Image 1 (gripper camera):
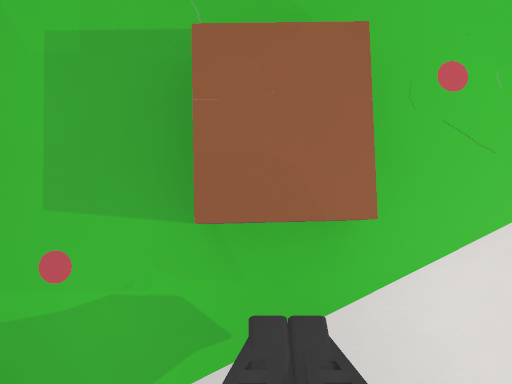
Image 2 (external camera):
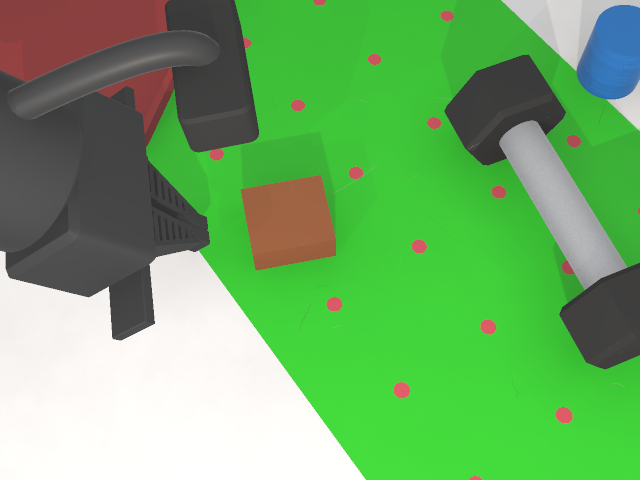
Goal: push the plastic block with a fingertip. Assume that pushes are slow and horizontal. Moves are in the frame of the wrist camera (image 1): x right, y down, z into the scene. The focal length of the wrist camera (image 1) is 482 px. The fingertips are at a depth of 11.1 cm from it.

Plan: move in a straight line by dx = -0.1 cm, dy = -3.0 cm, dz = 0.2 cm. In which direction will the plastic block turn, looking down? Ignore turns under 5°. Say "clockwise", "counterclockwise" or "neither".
neither

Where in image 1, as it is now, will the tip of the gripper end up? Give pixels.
[283, 201]

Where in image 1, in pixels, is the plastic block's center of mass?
[280, 129]
